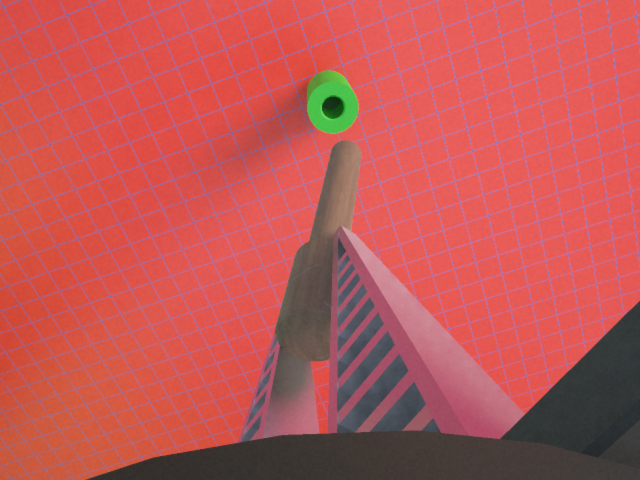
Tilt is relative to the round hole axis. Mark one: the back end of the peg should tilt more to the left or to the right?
right
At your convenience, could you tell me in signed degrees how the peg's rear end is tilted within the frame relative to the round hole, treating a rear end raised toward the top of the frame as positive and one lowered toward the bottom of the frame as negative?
-12°
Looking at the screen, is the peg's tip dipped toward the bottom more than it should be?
No
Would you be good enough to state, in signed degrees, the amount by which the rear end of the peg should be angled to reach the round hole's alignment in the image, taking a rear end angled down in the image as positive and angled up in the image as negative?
-12°
